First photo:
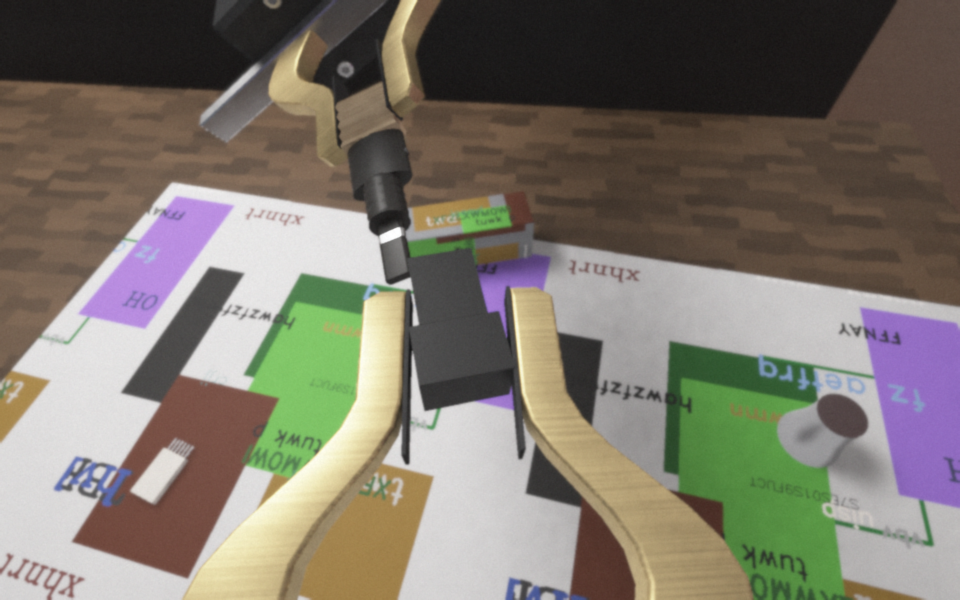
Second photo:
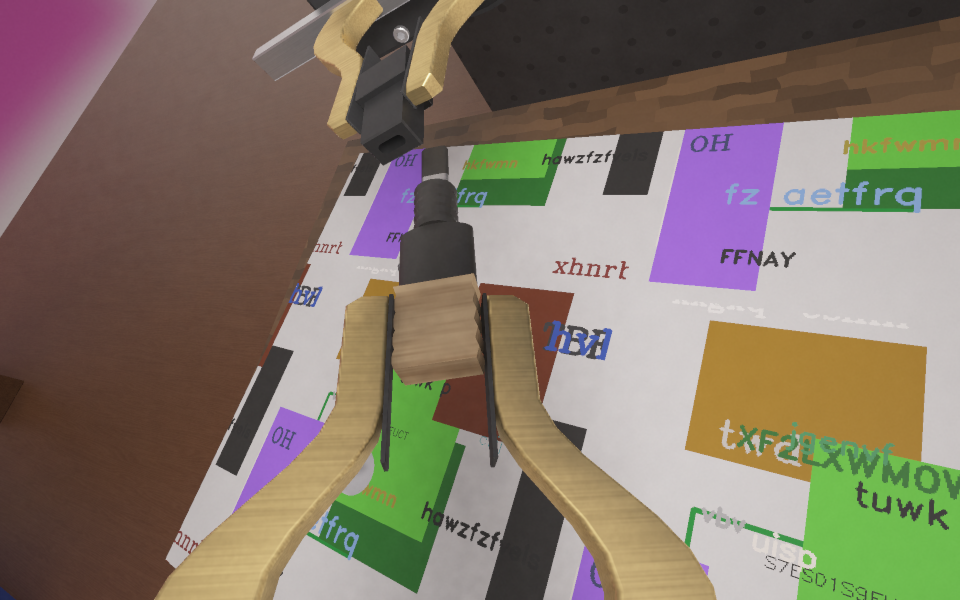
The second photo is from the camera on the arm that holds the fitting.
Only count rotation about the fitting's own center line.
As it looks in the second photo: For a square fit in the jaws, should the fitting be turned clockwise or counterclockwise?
clockwise

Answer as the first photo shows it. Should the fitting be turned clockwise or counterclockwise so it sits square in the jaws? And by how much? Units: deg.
14° counterclockwise
